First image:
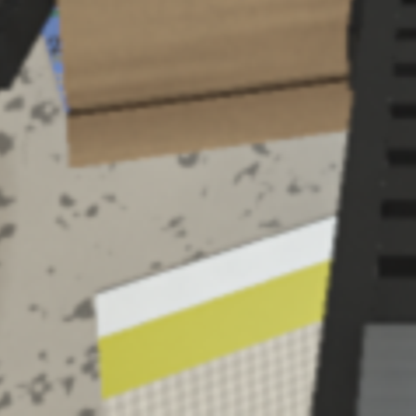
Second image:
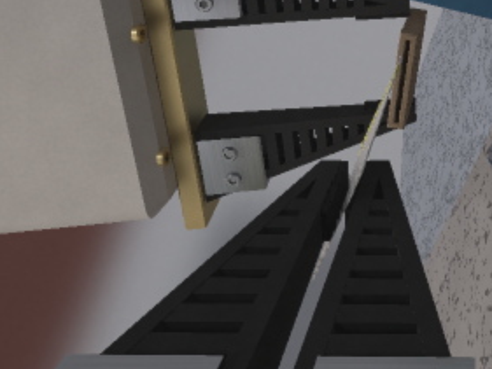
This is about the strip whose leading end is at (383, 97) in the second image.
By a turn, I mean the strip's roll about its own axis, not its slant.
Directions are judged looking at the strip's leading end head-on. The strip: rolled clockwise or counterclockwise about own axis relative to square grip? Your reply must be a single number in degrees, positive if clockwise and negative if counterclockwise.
-24
